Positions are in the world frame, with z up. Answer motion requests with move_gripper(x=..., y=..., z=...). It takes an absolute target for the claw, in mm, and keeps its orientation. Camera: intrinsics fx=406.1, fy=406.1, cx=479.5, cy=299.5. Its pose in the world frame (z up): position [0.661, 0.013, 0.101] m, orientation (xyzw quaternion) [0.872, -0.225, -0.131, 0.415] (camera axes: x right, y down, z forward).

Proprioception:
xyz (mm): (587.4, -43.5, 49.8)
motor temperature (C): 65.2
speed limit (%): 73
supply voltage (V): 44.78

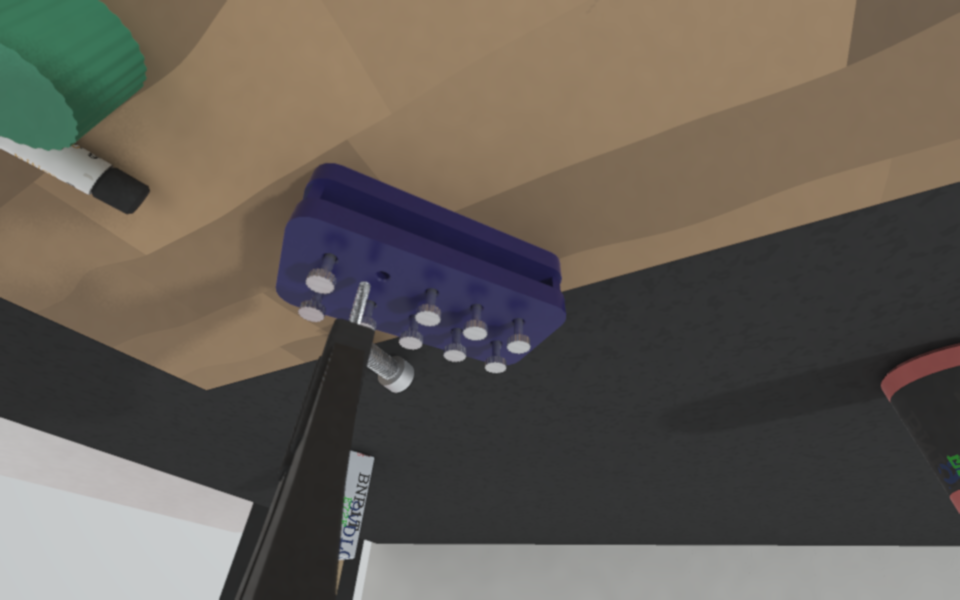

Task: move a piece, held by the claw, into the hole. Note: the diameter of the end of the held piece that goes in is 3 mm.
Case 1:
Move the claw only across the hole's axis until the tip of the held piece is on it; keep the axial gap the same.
move_gripper(x=589.7, y=-46.9, z=49.8)
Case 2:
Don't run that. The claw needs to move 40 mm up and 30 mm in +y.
move_gripper(x=587.4, y=-13.5, z=89.8)
